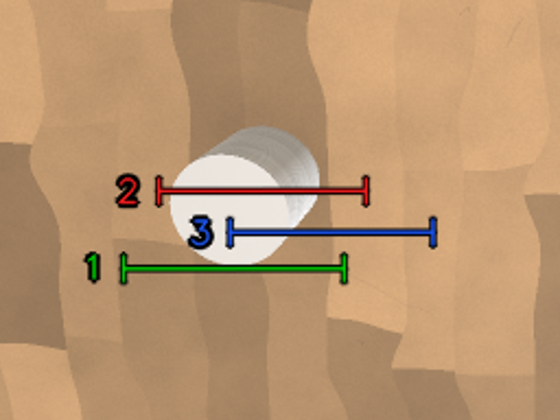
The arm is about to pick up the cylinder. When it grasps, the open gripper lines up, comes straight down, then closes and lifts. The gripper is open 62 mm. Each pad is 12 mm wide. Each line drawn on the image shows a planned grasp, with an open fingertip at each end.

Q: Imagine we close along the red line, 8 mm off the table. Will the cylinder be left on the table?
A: No.
